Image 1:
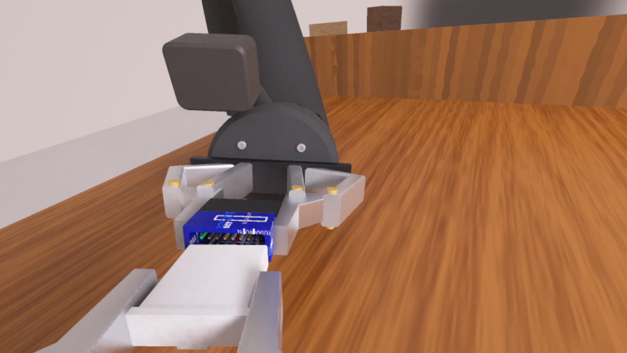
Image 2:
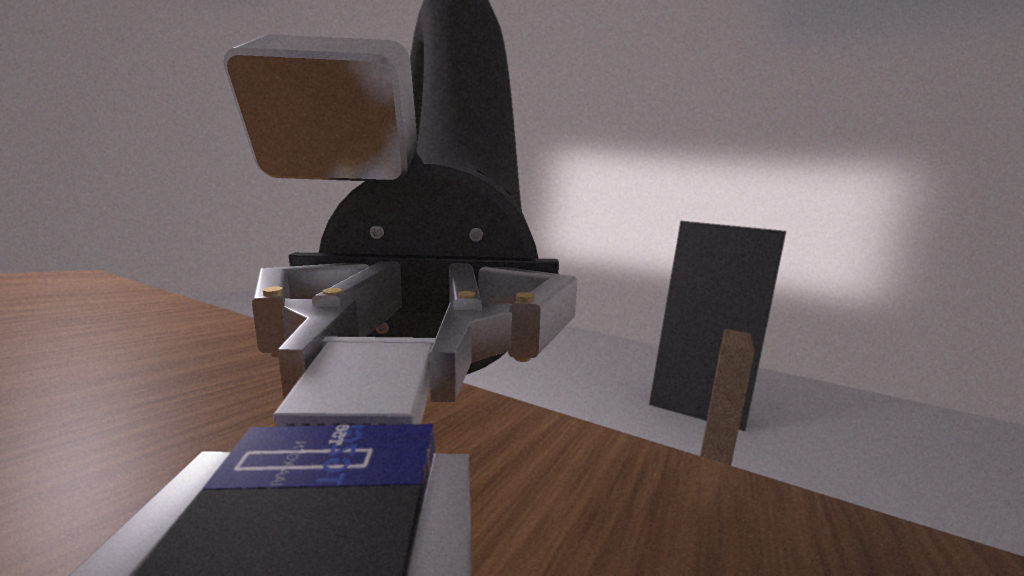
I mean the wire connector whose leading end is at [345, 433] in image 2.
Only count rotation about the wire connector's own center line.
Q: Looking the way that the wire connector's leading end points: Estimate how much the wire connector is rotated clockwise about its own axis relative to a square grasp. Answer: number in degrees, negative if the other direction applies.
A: 0

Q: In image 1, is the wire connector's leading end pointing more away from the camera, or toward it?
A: away
